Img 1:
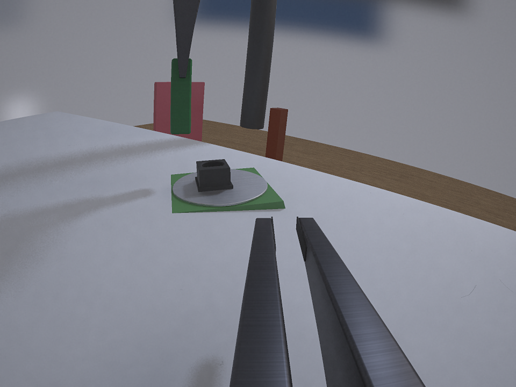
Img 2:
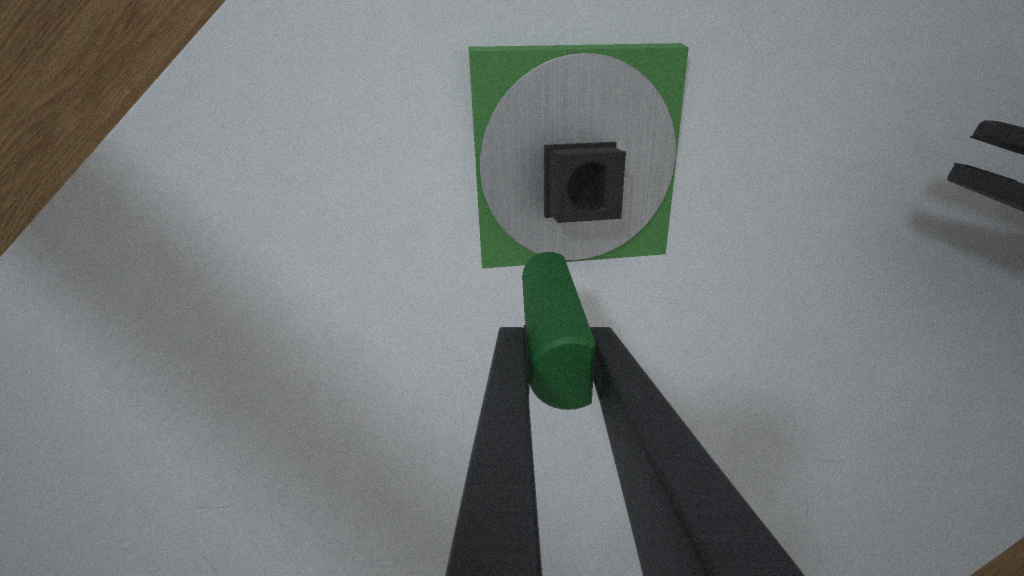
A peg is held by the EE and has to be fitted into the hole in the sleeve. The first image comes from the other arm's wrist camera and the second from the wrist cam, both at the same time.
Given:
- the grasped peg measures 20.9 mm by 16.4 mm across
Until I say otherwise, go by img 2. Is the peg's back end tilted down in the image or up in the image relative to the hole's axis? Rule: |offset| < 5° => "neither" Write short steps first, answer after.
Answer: Tip at (548, 275)
50 mm back along its center line: (559, 329)
If it were straight, that would be at (584, 336)
The difference has a component of 7.1 px up in the image
At about 2.91 px/mm, that's 7.1 / 2.91 = 2.4 mm
Its back end leans asin(2.4 / 50) = 3° that way, so its tip points down in the image
So: neither

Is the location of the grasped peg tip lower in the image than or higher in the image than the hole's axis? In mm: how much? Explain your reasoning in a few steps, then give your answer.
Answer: Tip at (548, 275), hole at (591, 188)
Gap along the axis ≈ 27.1 mm
Pushed straight in, it lands at (534, 254)
Its miss has a component of 63.8 px down in the image
Scale that way ≈ 2.19 px/mm
Offset = 63.8 / 2.19 = 29.1 mm
So: 29.1 mm lower

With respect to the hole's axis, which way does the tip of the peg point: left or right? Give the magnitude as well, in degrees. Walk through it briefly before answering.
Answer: Tip at (548, 275)
50 mm back along its center line: (559, 329)
If it were straight, that would be at (584, 336)
The difference has a component of 24.1 px left
At about 3.21 px/mm, that's 24.1 / 3.21 = 7.5 mm
Its back end leans asin(7.5 / 50) = 9° that way, so its tip points right
So: 9° right

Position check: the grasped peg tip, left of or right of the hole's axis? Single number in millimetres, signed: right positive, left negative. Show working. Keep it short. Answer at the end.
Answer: Tip at (548, 275), hole at (591, 188)
Gap along the axis ≈ 27.1 mm
Pushed straight in, it lands at (534, 254)
Its miss has a component of 54.0 px left
Scale that way ≈ 2.19 px/mm
Offset = 54.0 / 2.19 = 24.7 mm
So: -24.7

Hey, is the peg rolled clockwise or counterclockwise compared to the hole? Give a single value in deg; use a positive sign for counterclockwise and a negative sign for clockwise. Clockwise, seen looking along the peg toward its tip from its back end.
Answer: -2
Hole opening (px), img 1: (212, 164)
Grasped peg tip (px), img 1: (180, 133)
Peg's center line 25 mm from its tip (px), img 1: (180, 109)
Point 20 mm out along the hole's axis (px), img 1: (211, 144)
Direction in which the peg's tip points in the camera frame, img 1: [-0.02, 0.97, 0.25]
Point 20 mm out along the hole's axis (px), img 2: (606, 198)
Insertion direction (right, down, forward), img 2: [-0.15, -0.39, 0.91]
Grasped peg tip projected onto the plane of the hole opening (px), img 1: (182, 159)
